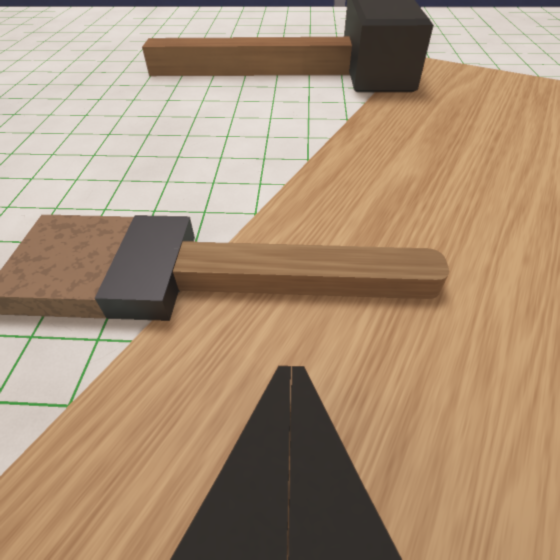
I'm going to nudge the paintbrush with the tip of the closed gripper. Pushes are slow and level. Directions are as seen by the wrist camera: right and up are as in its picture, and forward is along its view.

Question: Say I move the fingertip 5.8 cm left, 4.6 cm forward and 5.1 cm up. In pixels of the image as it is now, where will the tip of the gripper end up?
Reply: (158, 245)

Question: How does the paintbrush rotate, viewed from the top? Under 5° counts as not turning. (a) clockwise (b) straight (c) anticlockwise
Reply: b
